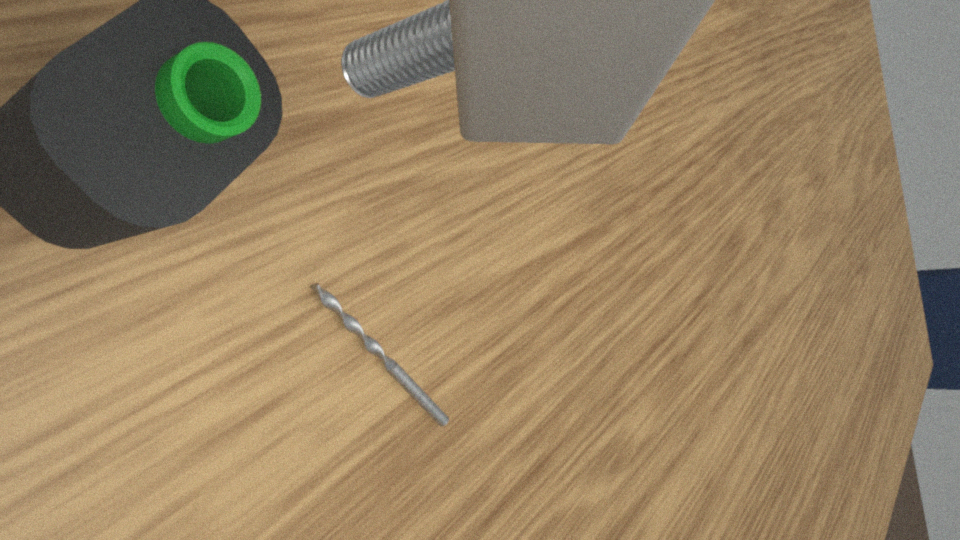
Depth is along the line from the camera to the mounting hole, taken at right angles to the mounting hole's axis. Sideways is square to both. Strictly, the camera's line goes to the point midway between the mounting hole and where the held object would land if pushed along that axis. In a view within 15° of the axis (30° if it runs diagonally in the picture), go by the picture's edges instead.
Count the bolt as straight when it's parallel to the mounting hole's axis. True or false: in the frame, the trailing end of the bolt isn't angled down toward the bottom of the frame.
False
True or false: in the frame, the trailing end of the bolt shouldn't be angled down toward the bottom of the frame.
True
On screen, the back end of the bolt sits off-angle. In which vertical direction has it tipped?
Down
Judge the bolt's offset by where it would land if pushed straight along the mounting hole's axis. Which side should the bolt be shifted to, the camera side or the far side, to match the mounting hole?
The camera side, 12.8 mm.
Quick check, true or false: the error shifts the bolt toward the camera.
False
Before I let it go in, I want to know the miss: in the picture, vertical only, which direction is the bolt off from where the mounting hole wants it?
Down
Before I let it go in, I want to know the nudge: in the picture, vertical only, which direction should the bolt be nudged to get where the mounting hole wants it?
Up
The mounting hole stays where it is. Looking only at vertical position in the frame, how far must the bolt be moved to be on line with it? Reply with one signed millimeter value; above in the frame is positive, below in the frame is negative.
+7.4 mm
